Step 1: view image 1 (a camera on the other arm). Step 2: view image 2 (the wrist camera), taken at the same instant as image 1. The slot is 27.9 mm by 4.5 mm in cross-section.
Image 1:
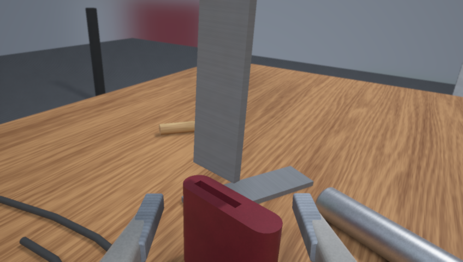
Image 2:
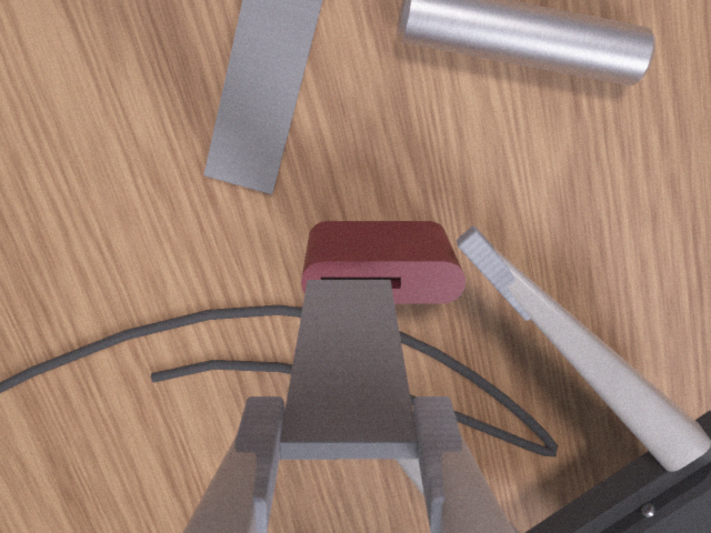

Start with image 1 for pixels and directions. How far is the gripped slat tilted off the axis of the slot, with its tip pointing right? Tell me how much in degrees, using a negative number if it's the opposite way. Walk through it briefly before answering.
Tip at x=215, y=171
50 mm back along its center line: x=222, y=67
If it were straight, that would be at x=218, y=68
The difference has a component of 3.5 px right
At about 2.35 px/mm, that's 3.5 / 2.35 = 1.5 mm
Its back end leans asin(1.5 / 50) = 2° that way, so its tip points left
=> -2
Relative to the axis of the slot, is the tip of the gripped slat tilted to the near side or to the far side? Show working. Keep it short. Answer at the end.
If it were straight, the gripped slat would be seen about 60° from end-on
It's seen about 62° from end-on
Its back end leans 62 - 60 = 2° to the far side, so its tip points to the near side
=> Near side
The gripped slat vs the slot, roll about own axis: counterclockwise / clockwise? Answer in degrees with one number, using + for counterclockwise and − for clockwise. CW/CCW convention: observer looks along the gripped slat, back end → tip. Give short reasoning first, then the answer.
Across its tip, its midline runs from x=196, y=161 to x=236, y=182
Matched to the slot, that would run from x=196, y=161 to x=236, y=182
So it's rolled about 0°
=> 0
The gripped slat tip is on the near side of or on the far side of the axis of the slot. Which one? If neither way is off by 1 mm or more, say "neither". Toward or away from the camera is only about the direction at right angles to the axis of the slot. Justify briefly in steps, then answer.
Image 1: tip at x=215, y=171, slot at x=216, y=193
Image 2: tip at x=348, y=285, slot at x=360, y=282
Let g be the gap along the axis, d the offset away from image 1's camera, and s the offset to the right in image 1
s ≈ -1.0 mm
In image 1 it looks 10.4 mm out along the axis: 0.83 g + 0.55 d = 10.4
In image 2 it looks 0.7 mm out along the axis: 0.37 g - 0.7 d - 0.61 s = 0.7
Solving: g = 9.3 mm, d = 4.8 mm
=> Far side
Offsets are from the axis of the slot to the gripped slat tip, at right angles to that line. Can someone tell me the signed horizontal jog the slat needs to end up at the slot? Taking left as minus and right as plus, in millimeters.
+1.0 mm
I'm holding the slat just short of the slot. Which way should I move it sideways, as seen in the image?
Right.
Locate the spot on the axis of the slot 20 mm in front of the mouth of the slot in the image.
x=218, y=156
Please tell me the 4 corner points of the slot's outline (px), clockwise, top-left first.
x=193, y=183, x=200, y=180, x=241, y=204, x=235, y=208
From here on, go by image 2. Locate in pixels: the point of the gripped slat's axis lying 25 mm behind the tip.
x=348, y=313
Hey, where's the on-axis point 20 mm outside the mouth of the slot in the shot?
x=361, y=306
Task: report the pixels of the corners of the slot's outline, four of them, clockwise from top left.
x=320, y=276, x=401, y=276, x=400, y=288, x=320, y=288
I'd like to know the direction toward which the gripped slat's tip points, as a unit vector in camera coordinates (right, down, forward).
[-0.01, -0.31, 0.95]
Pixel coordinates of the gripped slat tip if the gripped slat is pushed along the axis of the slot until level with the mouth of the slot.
x=348, y=275
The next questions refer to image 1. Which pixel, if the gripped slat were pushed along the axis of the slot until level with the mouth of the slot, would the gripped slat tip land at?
x=214, y=187
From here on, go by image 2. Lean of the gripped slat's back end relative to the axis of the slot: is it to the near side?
Yes
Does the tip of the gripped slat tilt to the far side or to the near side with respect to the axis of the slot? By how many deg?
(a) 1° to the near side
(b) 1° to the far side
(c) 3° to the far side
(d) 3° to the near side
c
